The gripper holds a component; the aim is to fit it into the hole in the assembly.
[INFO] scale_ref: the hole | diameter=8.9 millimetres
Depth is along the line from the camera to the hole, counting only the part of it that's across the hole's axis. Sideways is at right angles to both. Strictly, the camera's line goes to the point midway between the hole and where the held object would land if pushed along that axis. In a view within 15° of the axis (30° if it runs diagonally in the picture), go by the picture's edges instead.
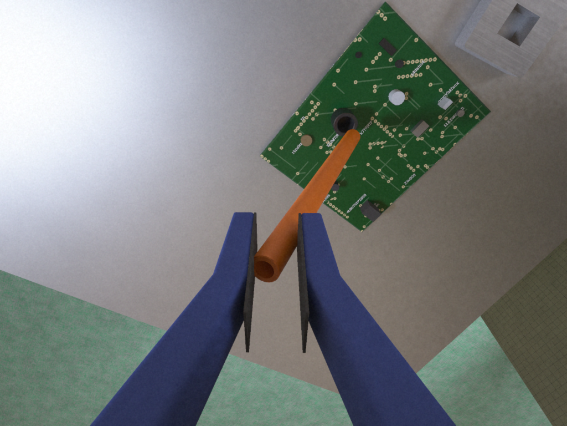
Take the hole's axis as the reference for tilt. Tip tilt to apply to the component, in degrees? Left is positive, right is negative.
+16.0°
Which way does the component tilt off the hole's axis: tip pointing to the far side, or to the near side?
Far side
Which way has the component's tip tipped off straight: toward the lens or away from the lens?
Away from the lens, by 12.4°.
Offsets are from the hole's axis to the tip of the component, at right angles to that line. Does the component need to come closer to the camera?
Yes.
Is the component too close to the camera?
No.
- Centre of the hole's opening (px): [345, 125]
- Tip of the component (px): [352, 136]
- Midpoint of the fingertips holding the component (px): [277, 231]
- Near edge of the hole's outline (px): [341, 118]
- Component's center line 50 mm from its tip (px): [330, 169]
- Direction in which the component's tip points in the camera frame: [0.34, -0.43, 0.83]
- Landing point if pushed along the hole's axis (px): [349, 130]
